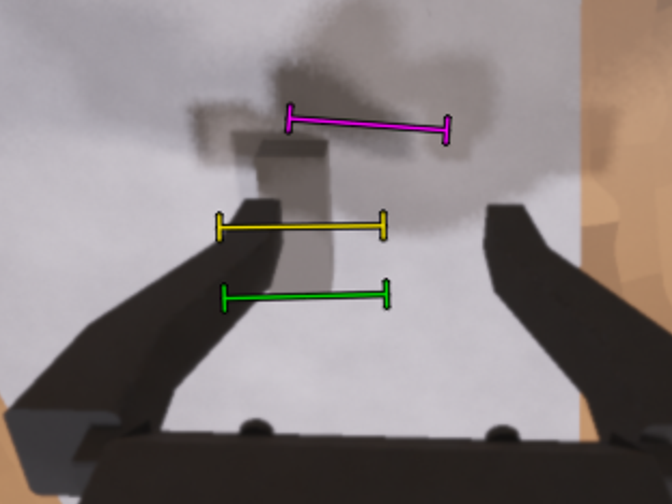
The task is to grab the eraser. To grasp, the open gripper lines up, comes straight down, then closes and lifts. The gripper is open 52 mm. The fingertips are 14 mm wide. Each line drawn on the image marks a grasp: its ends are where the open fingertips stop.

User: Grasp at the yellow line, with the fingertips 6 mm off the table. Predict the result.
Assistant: It's held firmly, and lifts cleanly.
